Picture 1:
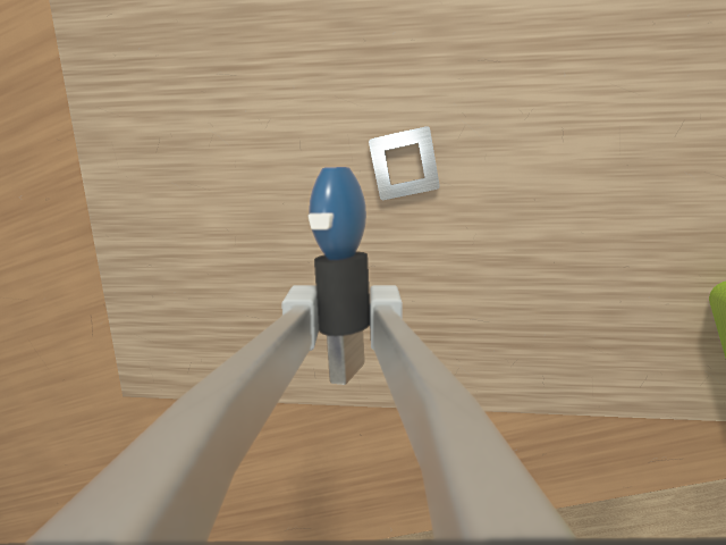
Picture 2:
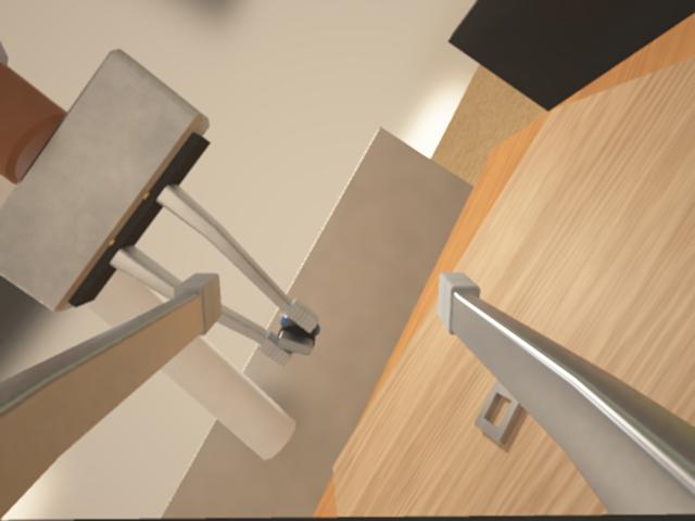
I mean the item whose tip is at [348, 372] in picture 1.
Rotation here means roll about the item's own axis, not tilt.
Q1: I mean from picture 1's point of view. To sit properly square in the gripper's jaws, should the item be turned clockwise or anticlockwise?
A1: Anticlockwise
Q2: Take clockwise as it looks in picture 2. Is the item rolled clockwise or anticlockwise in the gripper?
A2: Anticlockwise
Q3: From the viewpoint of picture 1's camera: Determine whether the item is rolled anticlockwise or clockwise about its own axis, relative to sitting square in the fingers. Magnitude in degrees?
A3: Clockwise, 20°
